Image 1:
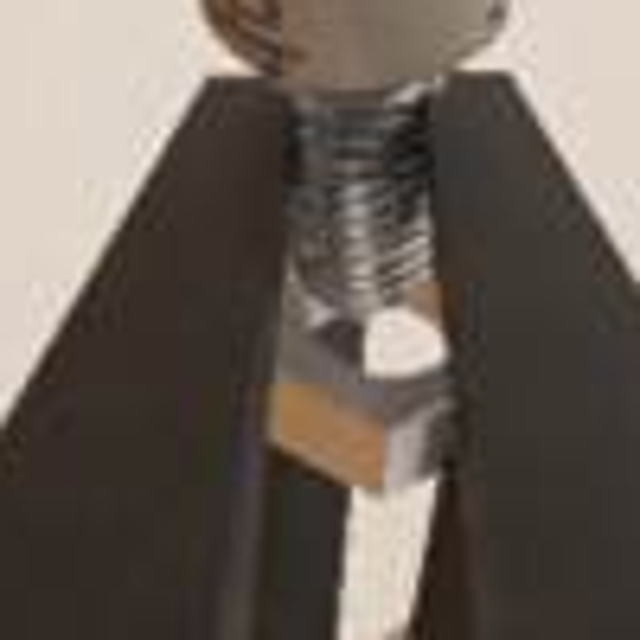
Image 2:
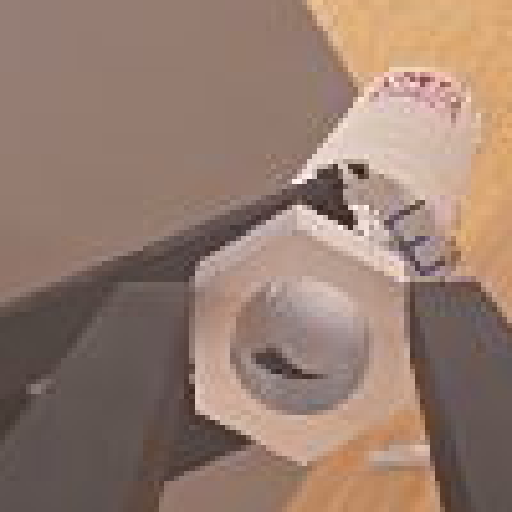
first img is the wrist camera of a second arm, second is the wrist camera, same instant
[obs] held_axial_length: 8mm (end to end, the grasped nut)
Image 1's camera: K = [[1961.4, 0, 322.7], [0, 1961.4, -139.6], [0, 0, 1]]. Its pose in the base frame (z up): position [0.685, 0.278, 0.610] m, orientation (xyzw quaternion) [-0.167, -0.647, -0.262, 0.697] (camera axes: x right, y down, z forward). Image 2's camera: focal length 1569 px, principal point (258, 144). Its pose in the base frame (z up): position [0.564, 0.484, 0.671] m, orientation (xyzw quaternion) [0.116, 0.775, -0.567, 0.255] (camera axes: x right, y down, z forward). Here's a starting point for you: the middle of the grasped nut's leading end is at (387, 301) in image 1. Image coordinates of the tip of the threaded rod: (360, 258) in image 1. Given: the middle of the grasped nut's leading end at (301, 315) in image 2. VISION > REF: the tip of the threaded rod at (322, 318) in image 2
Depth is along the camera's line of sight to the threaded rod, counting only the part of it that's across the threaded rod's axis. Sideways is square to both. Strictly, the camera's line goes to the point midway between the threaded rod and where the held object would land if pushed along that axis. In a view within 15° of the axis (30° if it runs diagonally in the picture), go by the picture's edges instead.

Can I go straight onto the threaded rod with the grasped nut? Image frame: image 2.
Not yet. Tilt the grasped nut's rear end 7° to the left and 4° further from the camera, pivoting on its leading end. Move the grasped nut 1.6 mm to the right and 0.6 mm further from the camera. Then slide it straight on.
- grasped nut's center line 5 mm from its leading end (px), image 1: (382, 344)
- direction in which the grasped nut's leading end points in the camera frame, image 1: [0.05, -0.72, -0.69]
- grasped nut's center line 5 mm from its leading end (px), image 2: (300, 334)
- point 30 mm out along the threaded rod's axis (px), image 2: (256, 451)
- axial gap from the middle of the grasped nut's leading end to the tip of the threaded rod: 3.6 mm
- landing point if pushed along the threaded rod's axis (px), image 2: (308, 303)
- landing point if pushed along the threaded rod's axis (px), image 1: (387, 262)
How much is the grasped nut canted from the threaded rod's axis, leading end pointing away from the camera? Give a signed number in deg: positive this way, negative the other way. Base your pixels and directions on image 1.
-7
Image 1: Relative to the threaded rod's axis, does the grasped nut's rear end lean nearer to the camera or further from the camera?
further
